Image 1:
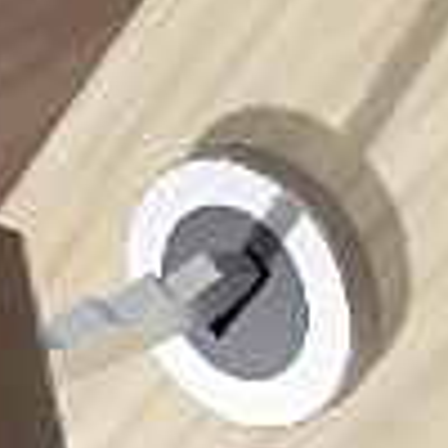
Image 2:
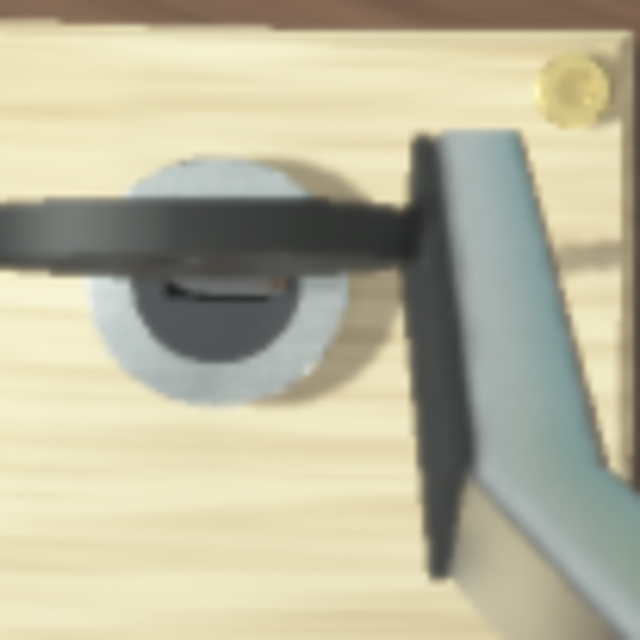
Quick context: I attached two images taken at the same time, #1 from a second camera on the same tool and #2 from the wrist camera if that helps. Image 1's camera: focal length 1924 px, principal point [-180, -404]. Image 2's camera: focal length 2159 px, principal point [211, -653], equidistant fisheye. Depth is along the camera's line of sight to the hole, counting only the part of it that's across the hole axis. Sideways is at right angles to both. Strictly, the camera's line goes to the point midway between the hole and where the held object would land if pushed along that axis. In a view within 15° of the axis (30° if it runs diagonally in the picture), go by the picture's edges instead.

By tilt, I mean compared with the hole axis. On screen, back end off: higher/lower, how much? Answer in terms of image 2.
Higher, 4°

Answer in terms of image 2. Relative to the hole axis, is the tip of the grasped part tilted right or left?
right

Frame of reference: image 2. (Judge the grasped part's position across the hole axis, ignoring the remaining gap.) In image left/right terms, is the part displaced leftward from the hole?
No

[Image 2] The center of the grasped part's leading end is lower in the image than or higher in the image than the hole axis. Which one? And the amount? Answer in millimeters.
0.1 mm higher
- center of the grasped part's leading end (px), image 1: [245, 270]
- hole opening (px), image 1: [232, 292]
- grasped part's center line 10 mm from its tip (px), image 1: [159, 305]
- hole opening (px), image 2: [216, 282]
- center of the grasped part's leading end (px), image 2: [248, 281]
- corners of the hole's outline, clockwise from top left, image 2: [164, 263], [269, 266], [268, 301], [163, 298]
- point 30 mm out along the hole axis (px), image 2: [207, 290]
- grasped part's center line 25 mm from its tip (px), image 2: [220, 262]
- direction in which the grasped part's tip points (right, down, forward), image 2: [0.09, 0.47, 0.88]
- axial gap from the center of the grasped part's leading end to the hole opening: 0.3 mm
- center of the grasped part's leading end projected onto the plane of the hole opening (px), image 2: [248, 281]
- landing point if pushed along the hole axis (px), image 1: [247, 269]

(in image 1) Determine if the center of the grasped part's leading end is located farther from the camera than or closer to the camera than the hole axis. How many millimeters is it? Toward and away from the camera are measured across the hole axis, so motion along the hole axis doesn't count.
2.4 mm closer

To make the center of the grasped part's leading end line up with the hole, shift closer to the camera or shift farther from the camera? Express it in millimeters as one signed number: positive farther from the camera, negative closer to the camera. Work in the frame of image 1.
2.4

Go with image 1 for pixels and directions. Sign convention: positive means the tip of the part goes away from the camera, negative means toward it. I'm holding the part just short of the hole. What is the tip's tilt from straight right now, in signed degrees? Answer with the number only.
-5
